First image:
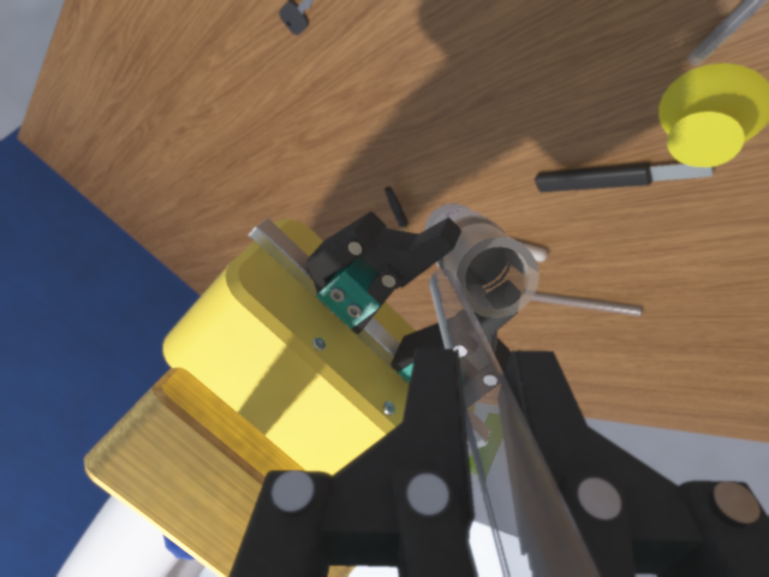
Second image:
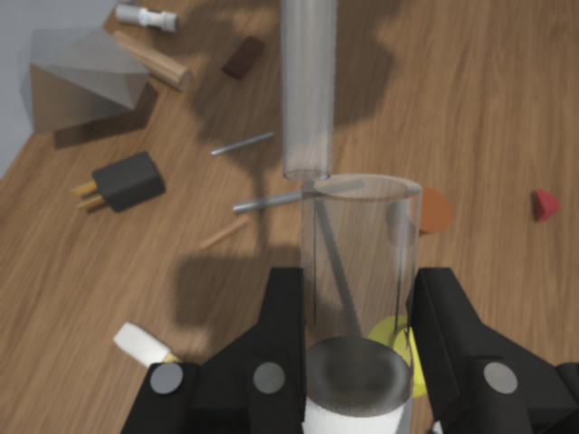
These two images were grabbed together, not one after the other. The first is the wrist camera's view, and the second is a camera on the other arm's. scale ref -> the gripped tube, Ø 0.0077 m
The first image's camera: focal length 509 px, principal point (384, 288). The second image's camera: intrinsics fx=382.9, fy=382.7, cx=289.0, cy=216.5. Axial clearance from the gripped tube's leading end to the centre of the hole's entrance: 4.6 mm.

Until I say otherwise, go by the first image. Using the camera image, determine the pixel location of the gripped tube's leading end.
(443, 283)
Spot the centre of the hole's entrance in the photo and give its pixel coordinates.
(497, 278)
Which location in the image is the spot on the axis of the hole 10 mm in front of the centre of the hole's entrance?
(505, 286)
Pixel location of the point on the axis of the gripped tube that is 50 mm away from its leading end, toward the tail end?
(471, 359)
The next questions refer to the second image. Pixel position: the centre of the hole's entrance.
(359, 186)
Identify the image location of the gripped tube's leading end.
(306, 175)
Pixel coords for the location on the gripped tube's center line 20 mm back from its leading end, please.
(308, 38)
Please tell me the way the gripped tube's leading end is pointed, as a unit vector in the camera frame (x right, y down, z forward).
[0.00, 0.94, 0.34]
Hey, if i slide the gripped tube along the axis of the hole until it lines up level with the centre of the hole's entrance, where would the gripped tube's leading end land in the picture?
(307, 203)
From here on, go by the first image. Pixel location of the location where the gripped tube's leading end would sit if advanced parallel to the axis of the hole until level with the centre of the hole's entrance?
(442, 279)
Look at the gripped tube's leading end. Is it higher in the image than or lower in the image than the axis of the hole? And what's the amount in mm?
0 mm
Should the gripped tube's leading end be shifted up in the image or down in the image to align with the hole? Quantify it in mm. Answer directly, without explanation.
0 mm
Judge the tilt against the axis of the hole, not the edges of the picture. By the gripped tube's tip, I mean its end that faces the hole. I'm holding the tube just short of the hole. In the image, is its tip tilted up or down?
Up
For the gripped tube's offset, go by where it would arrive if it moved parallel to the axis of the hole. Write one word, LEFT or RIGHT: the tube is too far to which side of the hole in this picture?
LEFT
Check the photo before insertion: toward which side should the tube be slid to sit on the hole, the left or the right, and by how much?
The right, 15 mm
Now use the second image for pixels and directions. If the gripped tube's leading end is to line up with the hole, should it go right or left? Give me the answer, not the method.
Right
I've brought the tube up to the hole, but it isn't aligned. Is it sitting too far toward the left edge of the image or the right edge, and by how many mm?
The left edge, 9 mm
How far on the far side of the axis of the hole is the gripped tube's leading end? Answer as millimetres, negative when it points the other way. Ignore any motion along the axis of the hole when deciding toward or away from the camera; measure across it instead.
-12
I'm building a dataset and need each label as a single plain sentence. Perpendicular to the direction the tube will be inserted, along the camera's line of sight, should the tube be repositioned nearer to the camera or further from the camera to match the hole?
It should be repositioned further from the camera.
